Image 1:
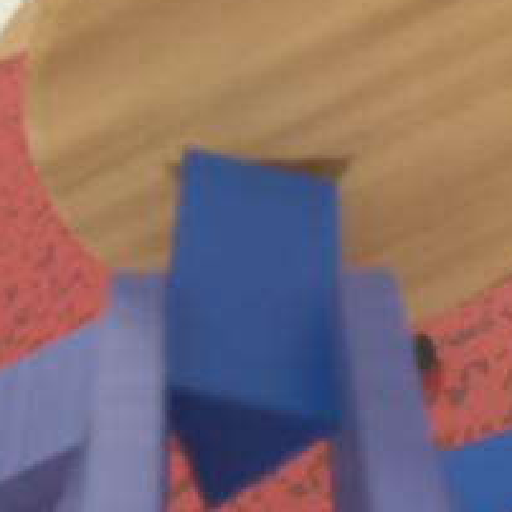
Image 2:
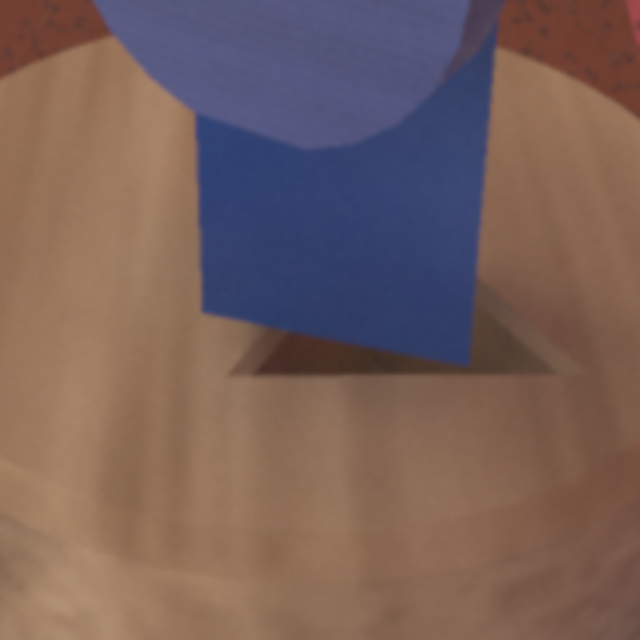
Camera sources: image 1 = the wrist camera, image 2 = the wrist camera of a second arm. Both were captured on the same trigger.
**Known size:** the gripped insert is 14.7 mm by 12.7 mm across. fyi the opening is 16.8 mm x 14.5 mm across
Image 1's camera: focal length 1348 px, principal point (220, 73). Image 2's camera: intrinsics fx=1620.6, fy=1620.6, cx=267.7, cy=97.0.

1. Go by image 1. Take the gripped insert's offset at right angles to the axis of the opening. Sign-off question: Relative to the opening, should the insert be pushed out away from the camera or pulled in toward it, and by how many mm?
Out away from the camera, 2.2 mm
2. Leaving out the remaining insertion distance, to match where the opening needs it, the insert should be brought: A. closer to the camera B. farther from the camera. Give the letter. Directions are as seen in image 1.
B
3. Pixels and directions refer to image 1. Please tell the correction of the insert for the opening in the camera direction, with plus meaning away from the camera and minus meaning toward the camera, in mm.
+2.2 mm
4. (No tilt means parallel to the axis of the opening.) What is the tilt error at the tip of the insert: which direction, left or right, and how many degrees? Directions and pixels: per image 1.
Right, 2°
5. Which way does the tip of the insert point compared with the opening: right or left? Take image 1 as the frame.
Right
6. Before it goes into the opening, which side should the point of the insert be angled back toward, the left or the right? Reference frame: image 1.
It should be angled back toward the left.
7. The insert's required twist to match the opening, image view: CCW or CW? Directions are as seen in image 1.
CCW
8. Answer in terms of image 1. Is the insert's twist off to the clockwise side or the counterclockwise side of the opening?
clockwise
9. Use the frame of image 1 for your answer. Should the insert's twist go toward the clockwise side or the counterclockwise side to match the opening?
counterclockwise
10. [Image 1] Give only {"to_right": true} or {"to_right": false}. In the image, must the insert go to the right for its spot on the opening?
{"to_right": true}
